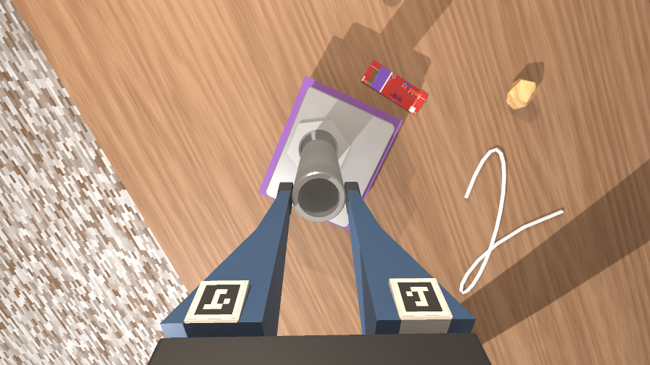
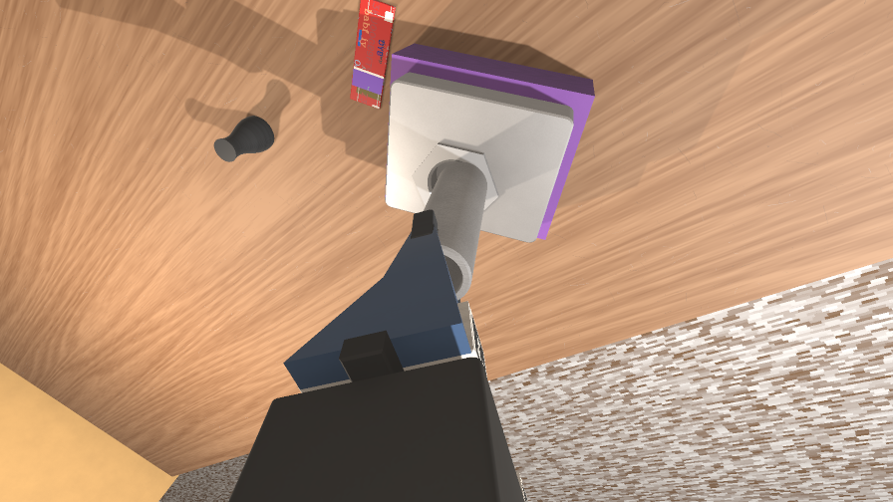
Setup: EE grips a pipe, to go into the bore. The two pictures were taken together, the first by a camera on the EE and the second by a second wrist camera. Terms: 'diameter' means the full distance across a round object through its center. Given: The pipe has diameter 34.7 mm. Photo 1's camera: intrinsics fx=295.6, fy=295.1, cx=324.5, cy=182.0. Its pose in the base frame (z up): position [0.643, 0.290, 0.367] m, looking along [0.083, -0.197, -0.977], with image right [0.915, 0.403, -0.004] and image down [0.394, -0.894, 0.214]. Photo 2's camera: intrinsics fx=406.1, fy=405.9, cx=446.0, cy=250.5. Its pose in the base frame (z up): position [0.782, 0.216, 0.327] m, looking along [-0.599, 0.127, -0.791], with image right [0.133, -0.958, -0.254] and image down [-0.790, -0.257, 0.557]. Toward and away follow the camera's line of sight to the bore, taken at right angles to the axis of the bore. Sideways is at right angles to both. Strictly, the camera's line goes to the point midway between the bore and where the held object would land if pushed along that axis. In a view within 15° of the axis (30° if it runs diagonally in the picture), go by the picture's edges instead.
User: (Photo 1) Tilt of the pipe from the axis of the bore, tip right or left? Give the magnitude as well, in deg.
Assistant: Left, 1 degree
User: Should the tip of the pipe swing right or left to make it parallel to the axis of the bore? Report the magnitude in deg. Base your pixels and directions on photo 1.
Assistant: Right, 1 degree
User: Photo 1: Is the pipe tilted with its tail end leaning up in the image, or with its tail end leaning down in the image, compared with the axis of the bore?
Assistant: Down
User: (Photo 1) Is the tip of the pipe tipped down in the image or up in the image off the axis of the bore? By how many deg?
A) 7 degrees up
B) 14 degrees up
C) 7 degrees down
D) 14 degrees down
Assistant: A
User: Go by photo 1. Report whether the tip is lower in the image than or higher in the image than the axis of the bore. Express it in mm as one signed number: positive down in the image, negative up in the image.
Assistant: +6.6
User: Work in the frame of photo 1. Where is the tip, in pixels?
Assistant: (318, 156)
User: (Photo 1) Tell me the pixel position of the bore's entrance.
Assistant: (318, 149)
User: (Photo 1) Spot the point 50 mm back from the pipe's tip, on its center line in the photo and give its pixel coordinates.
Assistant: (318, 171)
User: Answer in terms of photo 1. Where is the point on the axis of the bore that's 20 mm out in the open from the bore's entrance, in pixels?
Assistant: (317, 152)
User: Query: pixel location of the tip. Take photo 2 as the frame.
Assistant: (462, 186)
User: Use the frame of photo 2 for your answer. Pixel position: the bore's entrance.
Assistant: (454, 186)
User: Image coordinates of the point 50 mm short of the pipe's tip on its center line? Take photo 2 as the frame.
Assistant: (452, 219)
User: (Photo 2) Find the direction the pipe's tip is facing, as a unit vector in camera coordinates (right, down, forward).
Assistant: [0.15, -0.52, 0.84]
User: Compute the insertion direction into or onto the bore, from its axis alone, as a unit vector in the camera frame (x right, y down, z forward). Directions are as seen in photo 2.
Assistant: [0.25, -0.56, 0.79]
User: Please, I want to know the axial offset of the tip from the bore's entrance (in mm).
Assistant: 2.8 mm
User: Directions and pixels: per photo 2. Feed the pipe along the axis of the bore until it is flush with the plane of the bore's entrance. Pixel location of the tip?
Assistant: (463, 184)
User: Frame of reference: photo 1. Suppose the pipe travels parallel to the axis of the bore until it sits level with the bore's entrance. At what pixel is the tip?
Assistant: (318, 156)
